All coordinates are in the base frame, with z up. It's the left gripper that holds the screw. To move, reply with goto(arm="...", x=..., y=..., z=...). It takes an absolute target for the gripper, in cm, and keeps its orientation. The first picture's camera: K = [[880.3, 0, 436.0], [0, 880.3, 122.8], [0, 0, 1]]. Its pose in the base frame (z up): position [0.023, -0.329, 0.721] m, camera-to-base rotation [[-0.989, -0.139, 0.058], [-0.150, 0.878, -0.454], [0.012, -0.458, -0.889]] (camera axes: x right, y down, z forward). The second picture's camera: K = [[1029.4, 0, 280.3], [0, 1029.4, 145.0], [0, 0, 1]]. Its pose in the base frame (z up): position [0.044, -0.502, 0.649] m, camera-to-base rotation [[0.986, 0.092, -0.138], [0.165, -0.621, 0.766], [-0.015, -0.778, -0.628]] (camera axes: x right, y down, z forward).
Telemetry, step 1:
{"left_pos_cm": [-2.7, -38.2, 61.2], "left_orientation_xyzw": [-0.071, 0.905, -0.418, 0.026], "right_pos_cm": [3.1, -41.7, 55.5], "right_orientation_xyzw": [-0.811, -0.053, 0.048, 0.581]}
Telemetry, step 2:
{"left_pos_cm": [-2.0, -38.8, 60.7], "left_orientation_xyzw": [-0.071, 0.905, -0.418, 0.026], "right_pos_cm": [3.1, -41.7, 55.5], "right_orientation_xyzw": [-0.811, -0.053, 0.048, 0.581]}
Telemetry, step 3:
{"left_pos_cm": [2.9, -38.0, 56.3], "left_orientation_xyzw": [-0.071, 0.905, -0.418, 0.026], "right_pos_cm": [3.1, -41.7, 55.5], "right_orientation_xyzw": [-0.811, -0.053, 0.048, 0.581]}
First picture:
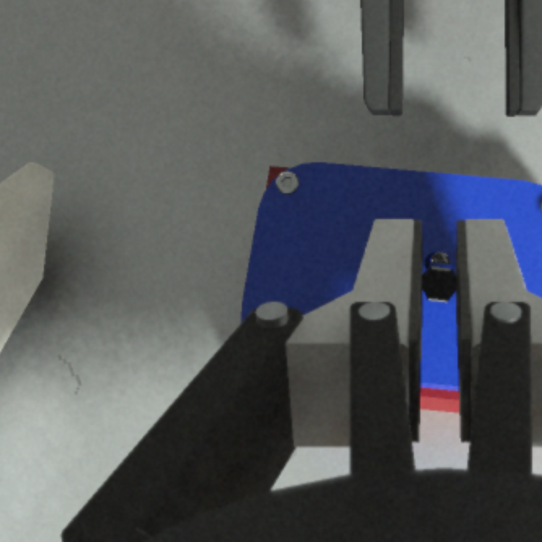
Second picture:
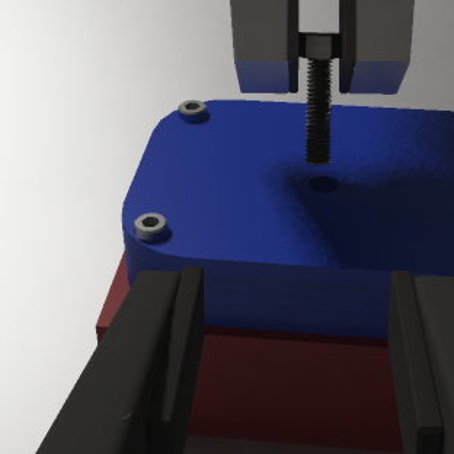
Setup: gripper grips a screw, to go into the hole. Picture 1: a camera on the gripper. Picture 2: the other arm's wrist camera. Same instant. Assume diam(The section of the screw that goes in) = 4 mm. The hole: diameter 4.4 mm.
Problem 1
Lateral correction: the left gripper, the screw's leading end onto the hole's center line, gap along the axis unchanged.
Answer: goto(arm="left", x=3.0, y=-38.0, z=56.3)
